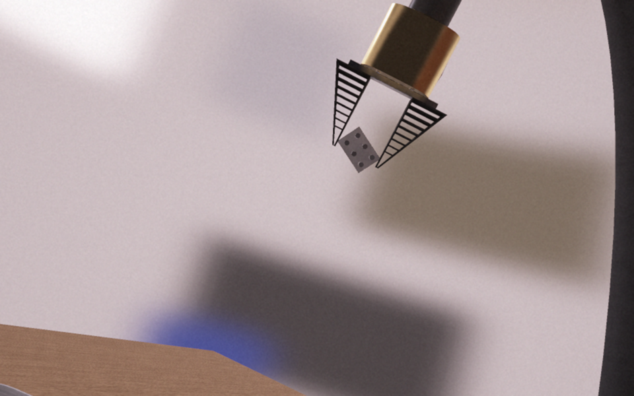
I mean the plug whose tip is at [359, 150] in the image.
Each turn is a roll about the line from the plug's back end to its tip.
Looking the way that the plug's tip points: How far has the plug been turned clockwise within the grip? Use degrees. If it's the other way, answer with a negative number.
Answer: -29
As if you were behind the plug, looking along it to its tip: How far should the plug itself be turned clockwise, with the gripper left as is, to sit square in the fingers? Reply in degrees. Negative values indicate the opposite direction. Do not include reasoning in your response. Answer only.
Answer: 29
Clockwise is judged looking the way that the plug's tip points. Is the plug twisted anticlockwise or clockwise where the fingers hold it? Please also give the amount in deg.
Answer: 29 degrees anticlockwise
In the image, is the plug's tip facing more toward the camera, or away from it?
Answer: toward
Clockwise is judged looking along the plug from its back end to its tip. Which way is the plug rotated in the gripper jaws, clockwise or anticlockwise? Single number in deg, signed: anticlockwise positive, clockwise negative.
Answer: 29
